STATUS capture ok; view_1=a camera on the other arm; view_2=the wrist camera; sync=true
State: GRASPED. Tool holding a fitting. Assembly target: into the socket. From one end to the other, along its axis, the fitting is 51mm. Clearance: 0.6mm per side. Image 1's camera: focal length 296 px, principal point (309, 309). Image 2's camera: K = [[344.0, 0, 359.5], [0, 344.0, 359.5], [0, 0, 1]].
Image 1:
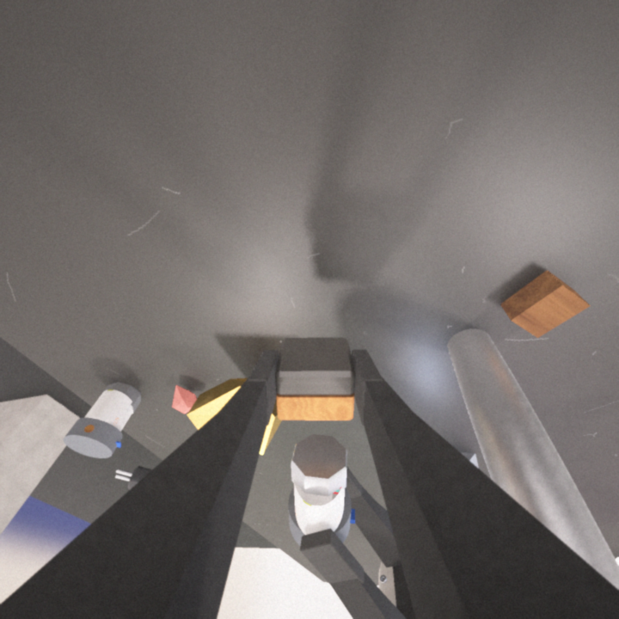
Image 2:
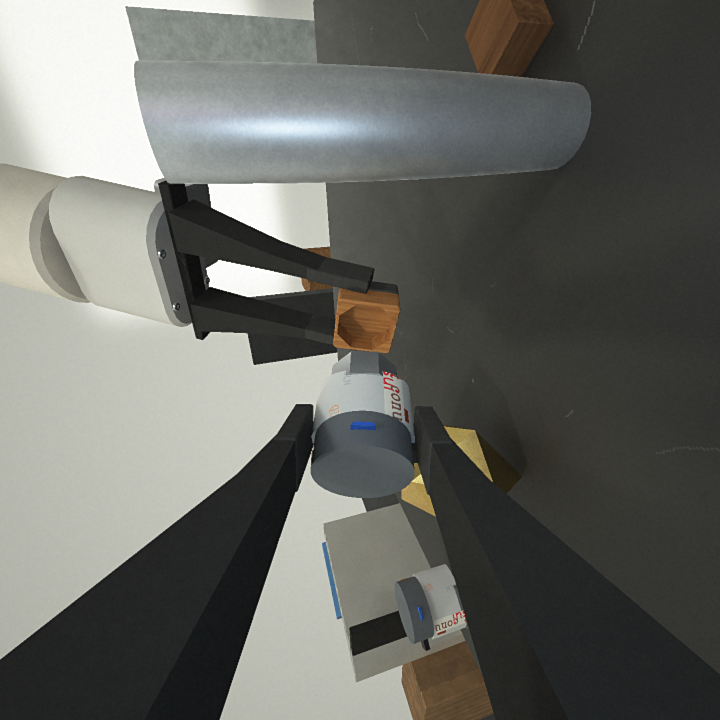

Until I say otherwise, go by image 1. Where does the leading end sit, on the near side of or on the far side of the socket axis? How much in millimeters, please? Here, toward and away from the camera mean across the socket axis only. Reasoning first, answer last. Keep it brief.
Image 1: leading end at (319, 454), socket at (315, 396)
Image 2: leading end at (364, 373), socket at (365, 328)
Let g be the gap along the axis, d the offset away from image 1's camera, and s the offset to the right in image 1
s ≈ 2.2 mm
In image 1 it looks 29.7 mm out along the axis: 0.79 g - 0.62 d + 0.01 s = 29.7
In image 2 it looks -0.1 mm across the axis (right is positive): 0.99 d + 0.12 s = -0.1
Solving: g = 37.3 mm, d = -0.4 mm
Final answer: near side, 0.4 mm
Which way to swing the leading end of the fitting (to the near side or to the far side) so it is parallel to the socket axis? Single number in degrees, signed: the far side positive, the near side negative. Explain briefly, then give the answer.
Leading end at (319, 454)
50 mm back along its center line: (319, 517)
If it were straight, that would be at (319, 517)
The difference has a component of 0.0 px to the far side
At about 1.73 px/mm, that's 0.0 / 1.73 = 0.0 mm
Its rear end leans asin(0.0 / 50) = 0° that way
Final answer: 0
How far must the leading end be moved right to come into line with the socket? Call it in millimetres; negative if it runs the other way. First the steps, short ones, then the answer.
Leading end at (319, 454), socket at (315, 396)
Gap along the axis ≈ 37.5 mm
Pushed straight in, it lands at (319, 396)
Its miss has a component of 4.6 px right
Scale that way ≈ 2.08 px/mm
Offset = 4.6 / 2.08 = 2.2 mm
Final answer: -2.2
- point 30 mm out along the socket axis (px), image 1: (315, 443)
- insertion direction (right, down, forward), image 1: [-0.01, -0.93, -0.37]
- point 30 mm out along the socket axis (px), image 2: (364, 365)
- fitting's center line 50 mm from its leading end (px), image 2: (362, 472)
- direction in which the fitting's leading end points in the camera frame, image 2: [0.02, -0.68, 0.74]
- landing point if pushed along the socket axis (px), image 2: (365, 324)
